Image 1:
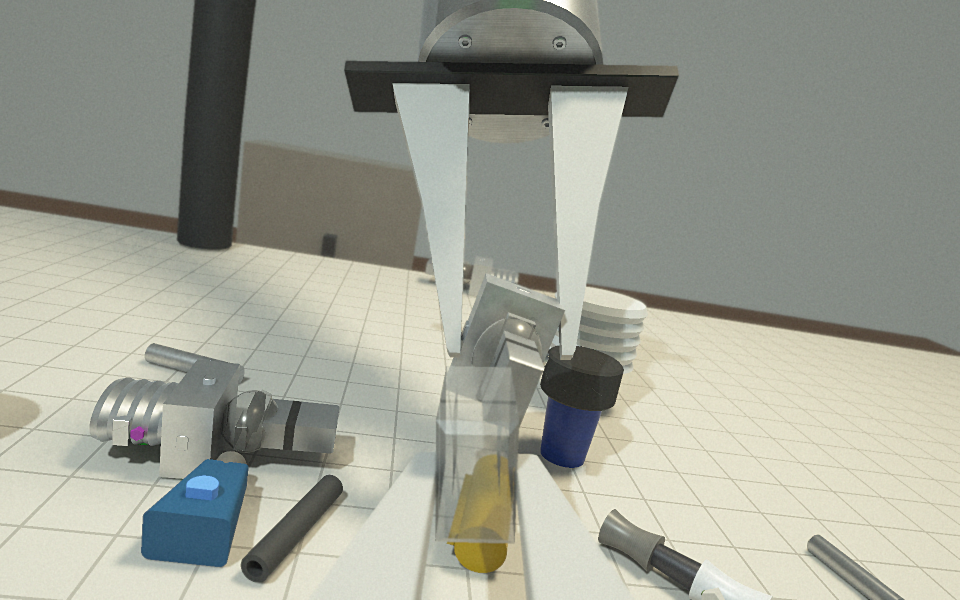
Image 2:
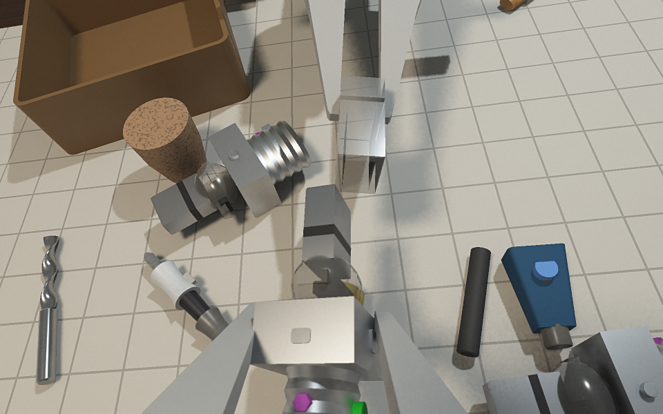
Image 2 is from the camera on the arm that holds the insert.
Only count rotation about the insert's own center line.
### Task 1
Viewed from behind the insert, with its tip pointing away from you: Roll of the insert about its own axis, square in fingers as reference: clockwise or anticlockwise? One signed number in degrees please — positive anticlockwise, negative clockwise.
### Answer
19.4
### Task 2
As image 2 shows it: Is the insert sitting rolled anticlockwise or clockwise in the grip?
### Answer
anticlockwise
